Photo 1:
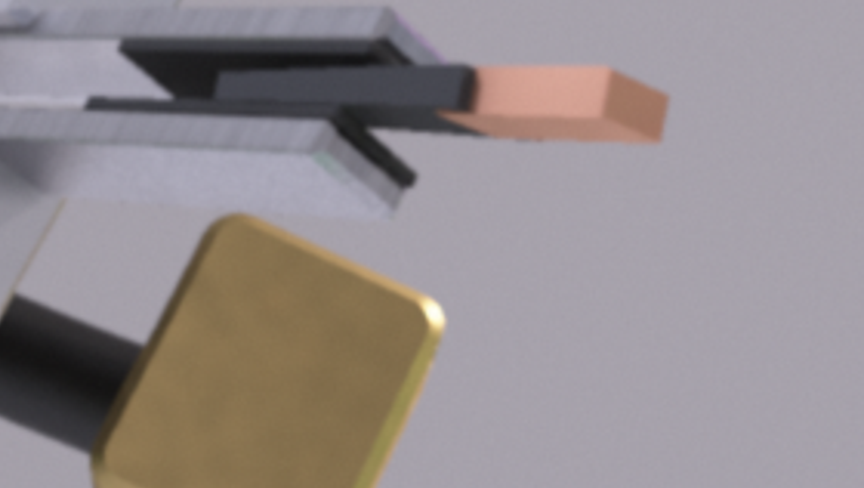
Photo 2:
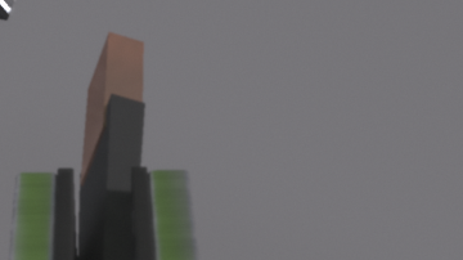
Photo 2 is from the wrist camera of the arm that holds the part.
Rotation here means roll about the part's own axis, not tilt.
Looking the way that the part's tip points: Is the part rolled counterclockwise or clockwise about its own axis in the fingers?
clockwise
